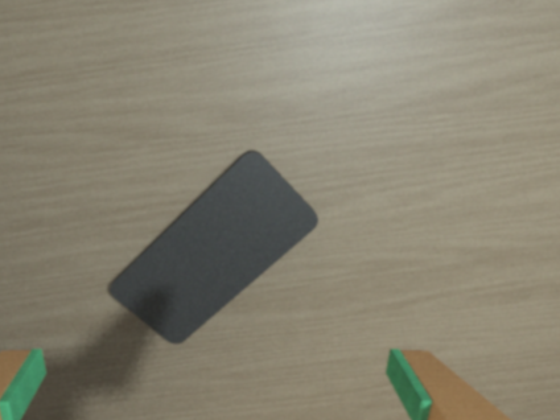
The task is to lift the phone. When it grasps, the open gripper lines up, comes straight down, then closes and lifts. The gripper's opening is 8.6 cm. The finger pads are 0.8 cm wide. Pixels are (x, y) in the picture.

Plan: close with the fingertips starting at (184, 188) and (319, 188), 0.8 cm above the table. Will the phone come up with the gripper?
No
